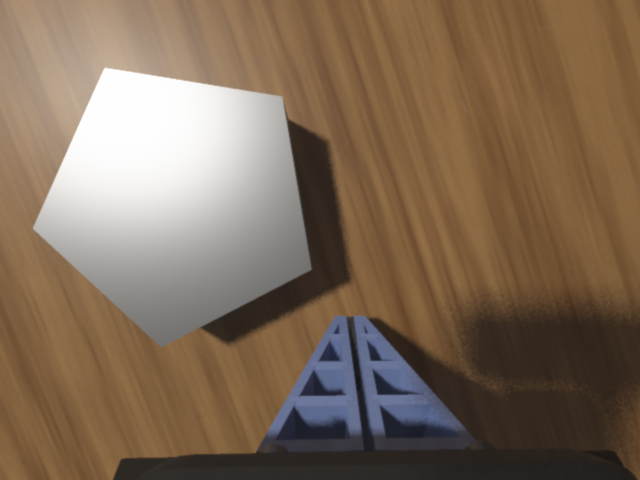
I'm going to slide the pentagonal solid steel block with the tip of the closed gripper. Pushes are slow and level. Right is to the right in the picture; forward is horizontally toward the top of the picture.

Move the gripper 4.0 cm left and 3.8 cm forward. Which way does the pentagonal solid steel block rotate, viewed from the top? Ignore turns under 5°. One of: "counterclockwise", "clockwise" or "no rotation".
counterclockwise
